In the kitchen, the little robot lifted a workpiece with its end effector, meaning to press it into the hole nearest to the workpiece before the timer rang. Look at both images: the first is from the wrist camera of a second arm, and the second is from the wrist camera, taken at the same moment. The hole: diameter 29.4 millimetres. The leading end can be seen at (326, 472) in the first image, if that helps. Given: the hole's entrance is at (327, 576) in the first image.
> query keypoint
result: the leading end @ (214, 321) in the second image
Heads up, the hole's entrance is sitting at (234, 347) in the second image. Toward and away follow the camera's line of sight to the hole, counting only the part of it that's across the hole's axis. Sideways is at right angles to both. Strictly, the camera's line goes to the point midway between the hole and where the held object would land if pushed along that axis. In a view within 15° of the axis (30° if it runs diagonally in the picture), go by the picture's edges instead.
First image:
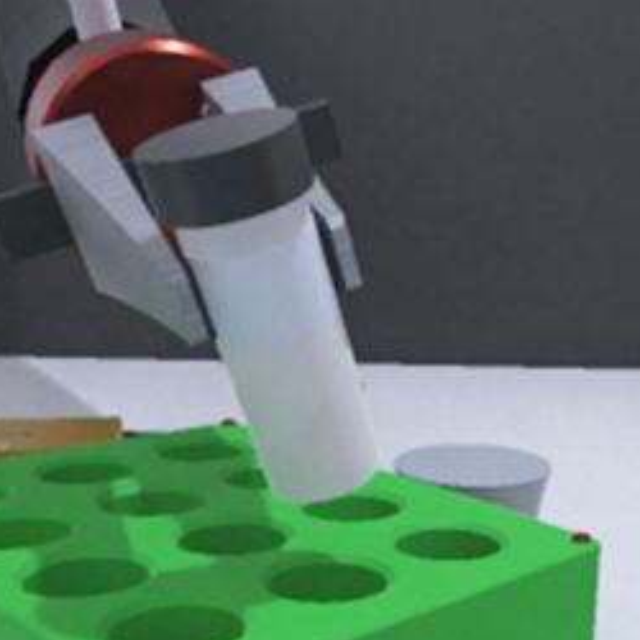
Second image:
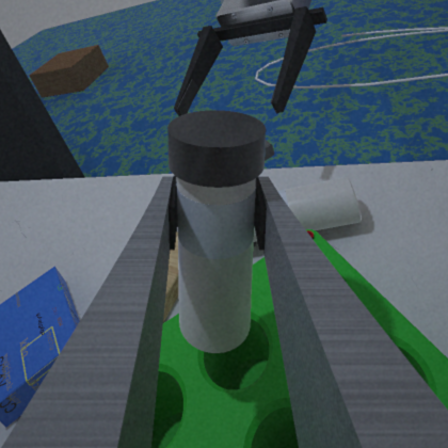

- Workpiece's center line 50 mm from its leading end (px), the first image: (264, 281)
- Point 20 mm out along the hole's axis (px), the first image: (327, 499)
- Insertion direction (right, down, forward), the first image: [-0.04, 0.96, 0.29]
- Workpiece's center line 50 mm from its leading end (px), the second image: (215, 209)
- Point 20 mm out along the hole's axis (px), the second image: (220, 318)
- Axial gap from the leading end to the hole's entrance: 25.3 mm
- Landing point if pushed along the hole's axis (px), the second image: (233, 358)
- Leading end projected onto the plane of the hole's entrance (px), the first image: (327, 570)

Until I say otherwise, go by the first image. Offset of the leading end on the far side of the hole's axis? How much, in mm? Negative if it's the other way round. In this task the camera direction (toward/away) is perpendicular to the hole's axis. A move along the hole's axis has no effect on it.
4.4

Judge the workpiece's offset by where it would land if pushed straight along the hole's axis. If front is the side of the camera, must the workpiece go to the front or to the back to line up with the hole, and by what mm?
To the front, 4.4 mm.

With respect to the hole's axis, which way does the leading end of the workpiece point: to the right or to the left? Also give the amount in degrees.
Right, 15 deg

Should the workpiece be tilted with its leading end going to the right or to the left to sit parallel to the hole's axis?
Left

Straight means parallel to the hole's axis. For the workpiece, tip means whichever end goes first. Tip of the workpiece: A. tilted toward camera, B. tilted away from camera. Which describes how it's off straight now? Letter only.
B

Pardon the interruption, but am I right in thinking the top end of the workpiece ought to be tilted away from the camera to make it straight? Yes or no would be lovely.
Yes

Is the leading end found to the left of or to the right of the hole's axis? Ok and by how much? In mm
Left, 0.1 mm
